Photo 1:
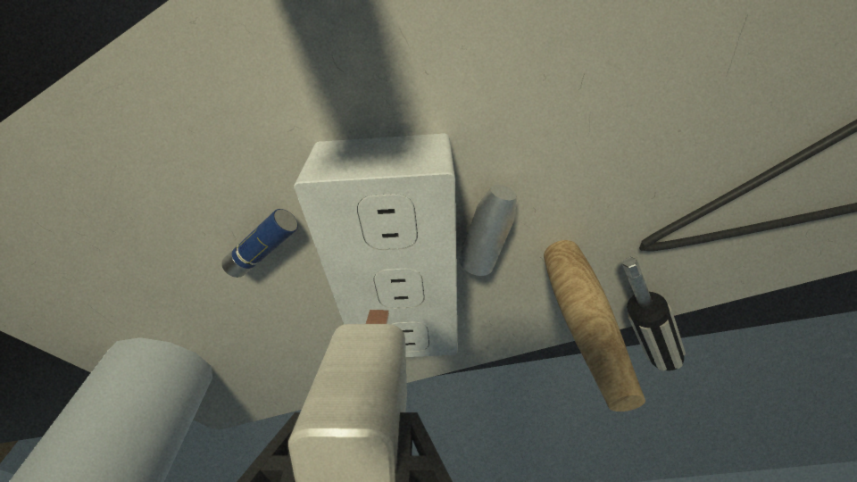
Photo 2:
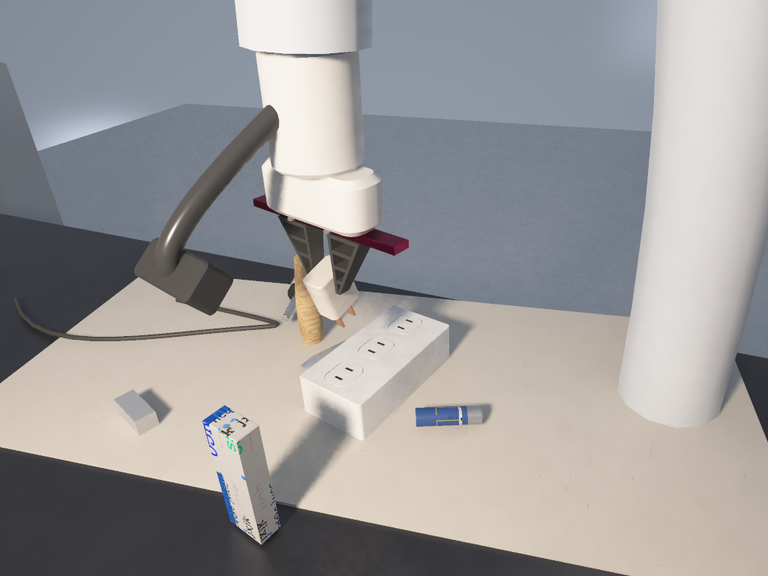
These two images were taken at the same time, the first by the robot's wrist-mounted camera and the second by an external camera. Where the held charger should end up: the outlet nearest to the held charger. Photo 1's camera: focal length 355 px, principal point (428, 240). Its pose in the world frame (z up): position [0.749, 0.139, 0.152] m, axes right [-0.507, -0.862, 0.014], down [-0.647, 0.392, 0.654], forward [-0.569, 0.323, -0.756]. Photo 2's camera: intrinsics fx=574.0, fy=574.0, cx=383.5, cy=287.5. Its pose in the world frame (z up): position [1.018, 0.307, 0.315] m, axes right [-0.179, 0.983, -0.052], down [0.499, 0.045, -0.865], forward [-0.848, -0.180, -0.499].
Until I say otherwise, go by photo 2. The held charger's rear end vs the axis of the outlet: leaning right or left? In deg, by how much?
Left, 14 deg

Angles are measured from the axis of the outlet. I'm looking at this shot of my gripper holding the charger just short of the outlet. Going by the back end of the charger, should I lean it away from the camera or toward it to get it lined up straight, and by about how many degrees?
Away from the camera, 14°

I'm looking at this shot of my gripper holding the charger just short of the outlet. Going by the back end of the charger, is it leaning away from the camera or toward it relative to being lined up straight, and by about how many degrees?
Toward the camera, 14°

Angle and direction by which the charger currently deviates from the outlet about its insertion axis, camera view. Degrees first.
4° clockwise

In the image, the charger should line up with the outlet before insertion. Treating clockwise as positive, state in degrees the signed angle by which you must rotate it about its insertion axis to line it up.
-4°

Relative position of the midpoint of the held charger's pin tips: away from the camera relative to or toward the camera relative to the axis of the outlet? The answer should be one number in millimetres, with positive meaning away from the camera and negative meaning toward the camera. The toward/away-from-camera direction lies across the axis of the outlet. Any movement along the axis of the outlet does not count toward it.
5.9

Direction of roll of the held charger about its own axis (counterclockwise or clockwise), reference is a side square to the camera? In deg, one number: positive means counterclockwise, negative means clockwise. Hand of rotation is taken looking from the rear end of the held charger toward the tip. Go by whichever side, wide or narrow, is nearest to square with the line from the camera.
31

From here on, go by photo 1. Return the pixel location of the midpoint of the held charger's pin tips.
(380, 327)

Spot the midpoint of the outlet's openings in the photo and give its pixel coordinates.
(388, 223)

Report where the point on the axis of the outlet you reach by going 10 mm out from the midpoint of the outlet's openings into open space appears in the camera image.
(386, 239)

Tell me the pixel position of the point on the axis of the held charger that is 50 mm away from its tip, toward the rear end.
(348, 470)

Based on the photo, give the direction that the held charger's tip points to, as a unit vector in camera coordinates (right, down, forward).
[0.01, -0.36, 0.93]

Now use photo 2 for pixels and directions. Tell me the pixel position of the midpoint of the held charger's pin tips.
(347, 320)

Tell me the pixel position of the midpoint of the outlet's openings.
(344, 373)

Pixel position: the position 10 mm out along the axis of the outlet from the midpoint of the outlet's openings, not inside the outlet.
(342, 363)

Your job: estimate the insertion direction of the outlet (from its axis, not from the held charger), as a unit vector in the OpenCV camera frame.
[0.05, 0.87, 0.50]

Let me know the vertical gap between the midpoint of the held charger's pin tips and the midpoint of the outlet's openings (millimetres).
45.3 mm

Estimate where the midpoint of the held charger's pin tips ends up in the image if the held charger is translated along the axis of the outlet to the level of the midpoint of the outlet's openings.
(351, 368)

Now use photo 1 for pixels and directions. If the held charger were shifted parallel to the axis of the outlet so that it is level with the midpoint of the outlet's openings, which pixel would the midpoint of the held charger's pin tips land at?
(389, 239)
